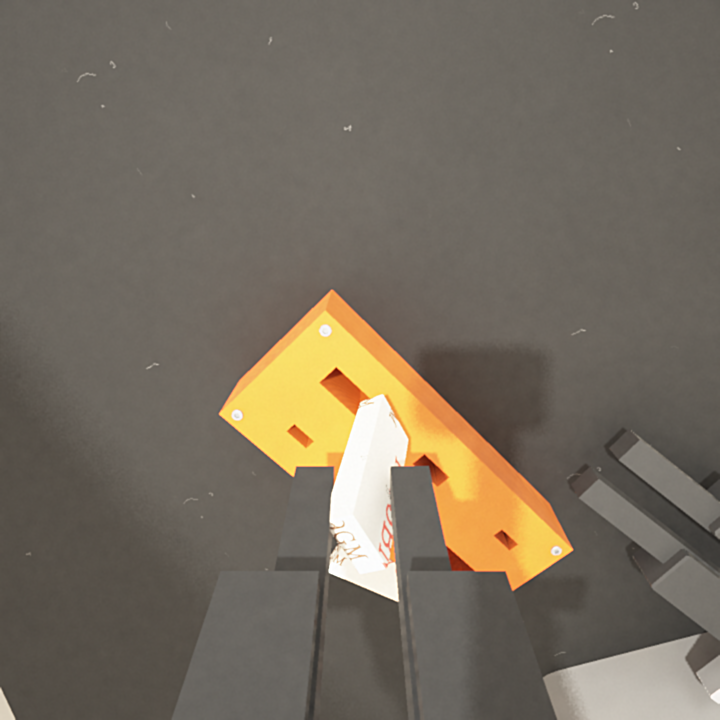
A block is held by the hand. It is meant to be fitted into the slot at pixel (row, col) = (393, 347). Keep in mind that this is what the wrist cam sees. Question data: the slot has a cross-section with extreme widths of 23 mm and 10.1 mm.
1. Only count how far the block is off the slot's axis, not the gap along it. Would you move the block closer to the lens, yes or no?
Yes

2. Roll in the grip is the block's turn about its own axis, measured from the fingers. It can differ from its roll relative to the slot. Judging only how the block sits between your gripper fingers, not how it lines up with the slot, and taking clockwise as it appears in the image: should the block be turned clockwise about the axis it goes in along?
Yes

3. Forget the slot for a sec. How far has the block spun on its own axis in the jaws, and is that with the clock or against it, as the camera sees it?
28 degrees against the clock

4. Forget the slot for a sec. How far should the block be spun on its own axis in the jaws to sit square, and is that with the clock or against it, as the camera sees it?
28 degrees with the clock

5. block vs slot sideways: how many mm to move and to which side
15 mm, left

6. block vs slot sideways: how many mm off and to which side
15 mm, right

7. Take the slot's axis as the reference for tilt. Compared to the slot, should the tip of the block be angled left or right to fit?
Left.

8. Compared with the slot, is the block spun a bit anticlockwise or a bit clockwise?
clockwise

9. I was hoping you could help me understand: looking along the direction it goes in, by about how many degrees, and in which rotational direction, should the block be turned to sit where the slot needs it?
18° counterclockwise

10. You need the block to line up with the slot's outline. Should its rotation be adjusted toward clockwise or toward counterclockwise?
It should be adjusted toward counterclockwise.

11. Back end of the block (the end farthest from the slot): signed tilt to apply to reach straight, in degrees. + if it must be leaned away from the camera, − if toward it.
-9°

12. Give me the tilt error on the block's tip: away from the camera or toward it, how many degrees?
Toward the camera, 9°

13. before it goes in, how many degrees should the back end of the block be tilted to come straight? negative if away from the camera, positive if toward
+9°
